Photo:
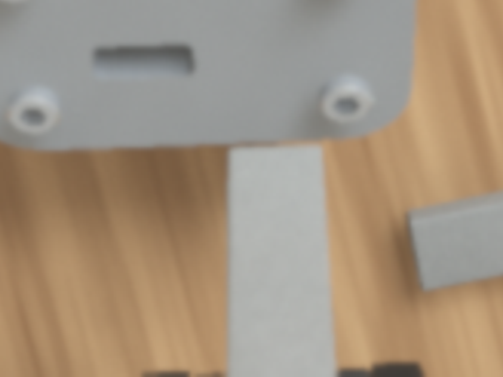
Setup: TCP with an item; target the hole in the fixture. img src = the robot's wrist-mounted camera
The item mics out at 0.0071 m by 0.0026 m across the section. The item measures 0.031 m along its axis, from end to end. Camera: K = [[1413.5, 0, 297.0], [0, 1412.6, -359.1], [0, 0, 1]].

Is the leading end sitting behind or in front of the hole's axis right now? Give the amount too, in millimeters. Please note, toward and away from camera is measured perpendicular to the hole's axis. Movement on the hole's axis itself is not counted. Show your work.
Leading end at [275, 154], hole at [143, 61]
Gap along the axis ≈ 7.5 mm
Pushed straight in, it lands at [273, 78]
Its miss has a component of 15.5 px away from the viewer
Scale that way ≈ 8.78 px/mm
Offset = 15.5 / 8.78 = 1.8 mm
Final answer: Behind, 1.8 mm
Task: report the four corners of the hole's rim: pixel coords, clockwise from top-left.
[90, 47], [193, 44], [195, 75], [94, 79]
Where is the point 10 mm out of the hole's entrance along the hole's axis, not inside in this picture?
[135, 165]
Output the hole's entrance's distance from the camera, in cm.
11.8 cm
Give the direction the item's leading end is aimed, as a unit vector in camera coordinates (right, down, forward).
[-0.04, -0.50, 0.86]
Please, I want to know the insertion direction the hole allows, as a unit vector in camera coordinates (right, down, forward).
[-0.04, -0.51, 0.86]
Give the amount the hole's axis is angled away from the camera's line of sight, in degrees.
47 deg
